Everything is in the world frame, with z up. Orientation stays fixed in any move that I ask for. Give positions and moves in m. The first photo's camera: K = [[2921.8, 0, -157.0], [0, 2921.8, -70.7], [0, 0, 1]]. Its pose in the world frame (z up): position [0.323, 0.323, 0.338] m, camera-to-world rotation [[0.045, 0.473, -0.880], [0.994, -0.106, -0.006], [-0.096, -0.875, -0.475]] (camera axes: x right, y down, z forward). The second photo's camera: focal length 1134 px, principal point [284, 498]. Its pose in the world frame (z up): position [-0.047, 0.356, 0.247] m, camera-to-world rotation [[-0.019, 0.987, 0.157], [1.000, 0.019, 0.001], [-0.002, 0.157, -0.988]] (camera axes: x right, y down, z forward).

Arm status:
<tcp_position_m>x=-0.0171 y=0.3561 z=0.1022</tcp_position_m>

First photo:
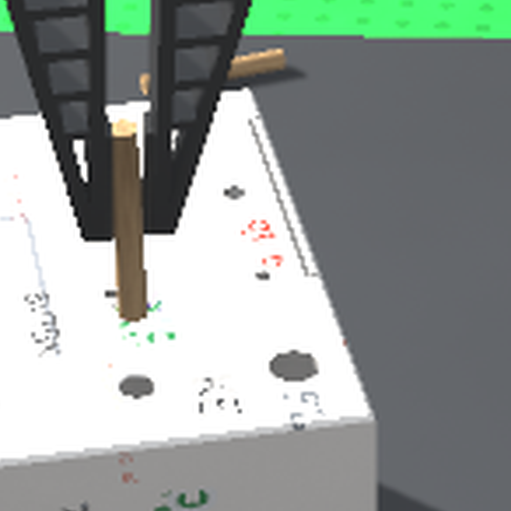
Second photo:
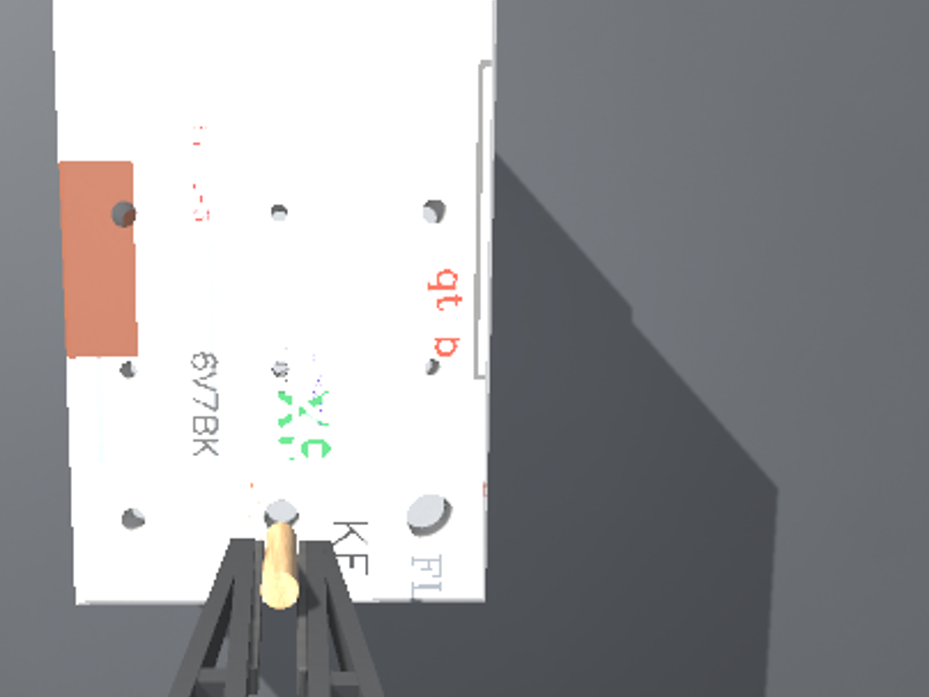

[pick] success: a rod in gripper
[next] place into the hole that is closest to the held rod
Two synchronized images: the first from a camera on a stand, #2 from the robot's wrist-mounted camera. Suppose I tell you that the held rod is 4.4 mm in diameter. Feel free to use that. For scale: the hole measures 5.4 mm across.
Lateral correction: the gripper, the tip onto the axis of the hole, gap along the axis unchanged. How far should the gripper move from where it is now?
x=-0.0004 y=0.0000 z=0.0000
